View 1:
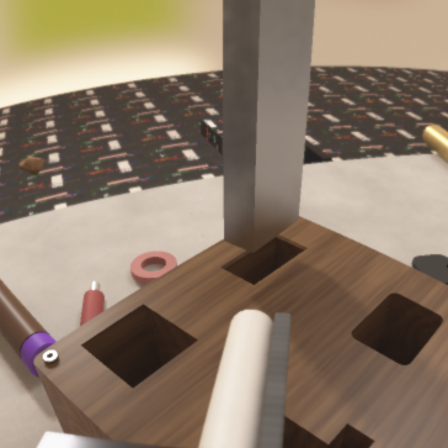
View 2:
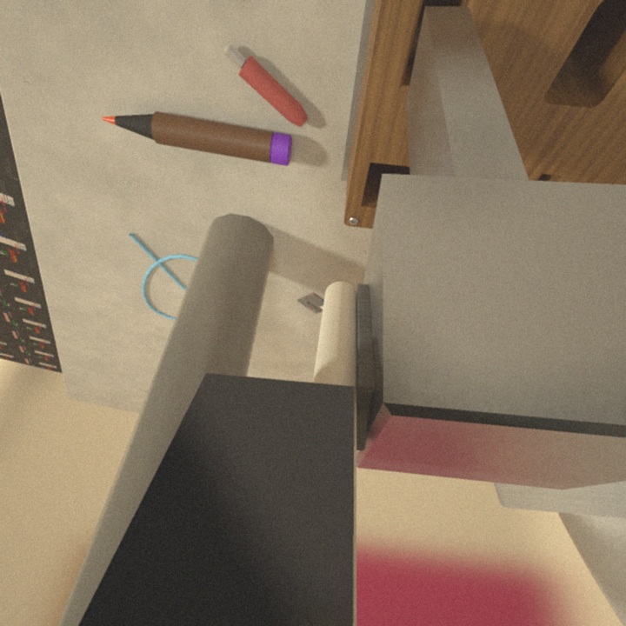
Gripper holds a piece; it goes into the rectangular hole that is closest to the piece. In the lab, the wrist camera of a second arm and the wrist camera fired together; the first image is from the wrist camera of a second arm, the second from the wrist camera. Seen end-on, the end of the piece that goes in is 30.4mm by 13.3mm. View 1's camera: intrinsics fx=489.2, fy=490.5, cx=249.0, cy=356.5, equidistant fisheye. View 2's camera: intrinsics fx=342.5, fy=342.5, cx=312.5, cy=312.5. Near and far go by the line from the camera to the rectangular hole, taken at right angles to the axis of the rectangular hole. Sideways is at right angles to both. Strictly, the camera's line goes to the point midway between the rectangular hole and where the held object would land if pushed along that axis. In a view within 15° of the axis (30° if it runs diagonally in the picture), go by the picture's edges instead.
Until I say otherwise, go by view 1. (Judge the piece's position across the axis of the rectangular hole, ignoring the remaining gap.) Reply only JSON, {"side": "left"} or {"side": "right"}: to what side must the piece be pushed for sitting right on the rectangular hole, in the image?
{"side": "right"}
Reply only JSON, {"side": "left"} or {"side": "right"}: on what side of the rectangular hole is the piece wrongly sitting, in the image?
{"side": "left"}
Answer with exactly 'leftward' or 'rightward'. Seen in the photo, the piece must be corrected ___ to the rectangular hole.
rightward
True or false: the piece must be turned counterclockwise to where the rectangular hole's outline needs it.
False
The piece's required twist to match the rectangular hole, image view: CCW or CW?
CW
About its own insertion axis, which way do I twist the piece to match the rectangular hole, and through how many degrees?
Clockwise, through 4 degrees.
